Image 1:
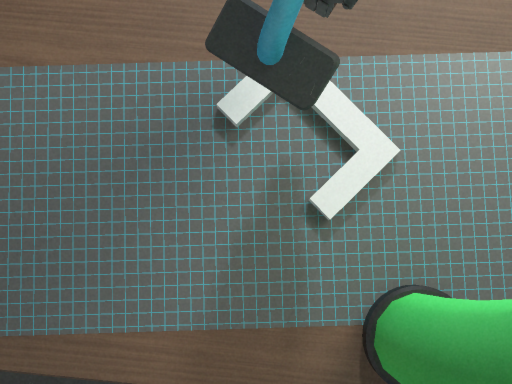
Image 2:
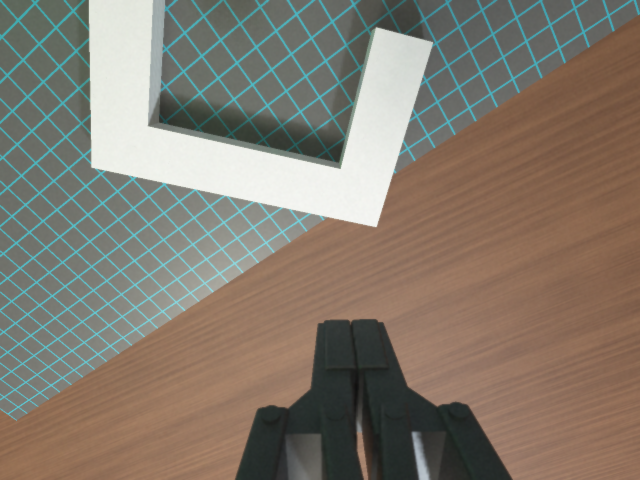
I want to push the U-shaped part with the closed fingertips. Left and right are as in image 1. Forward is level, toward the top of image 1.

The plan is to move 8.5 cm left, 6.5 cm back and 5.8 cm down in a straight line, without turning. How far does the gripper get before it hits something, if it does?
All the way
